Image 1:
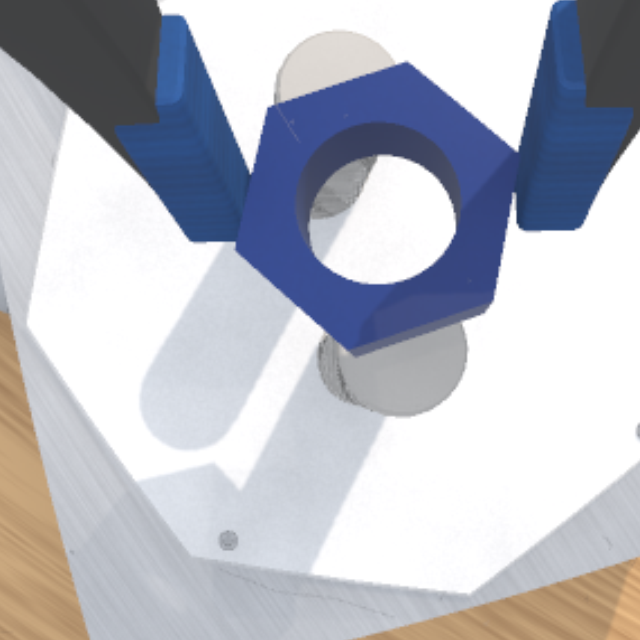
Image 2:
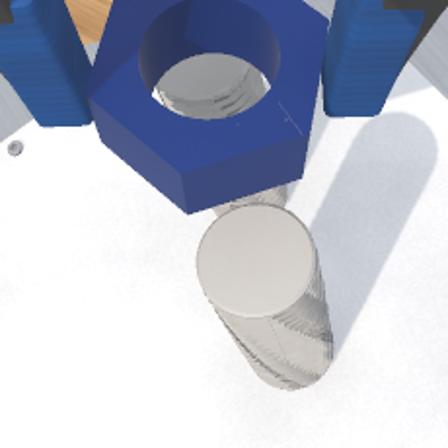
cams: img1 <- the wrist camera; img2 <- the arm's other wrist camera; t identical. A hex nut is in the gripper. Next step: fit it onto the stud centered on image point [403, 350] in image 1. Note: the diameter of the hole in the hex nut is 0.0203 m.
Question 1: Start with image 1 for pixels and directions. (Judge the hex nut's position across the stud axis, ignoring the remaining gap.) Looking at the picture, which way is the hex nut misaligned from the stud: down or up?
Up

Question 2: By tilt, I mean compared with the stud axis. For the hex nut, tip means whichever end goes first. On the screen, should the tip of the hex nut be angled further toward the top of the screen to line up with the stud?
Yes

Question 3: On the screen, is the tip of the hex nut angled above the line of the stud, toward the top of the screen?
No

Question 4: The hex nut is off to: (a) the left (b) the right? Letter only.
a

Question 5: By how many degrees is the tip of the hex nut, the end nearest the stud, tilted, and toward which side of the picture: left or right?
8° to the right

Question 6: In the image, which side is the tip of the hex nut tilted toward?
Right

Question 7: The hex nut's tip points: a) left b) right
b
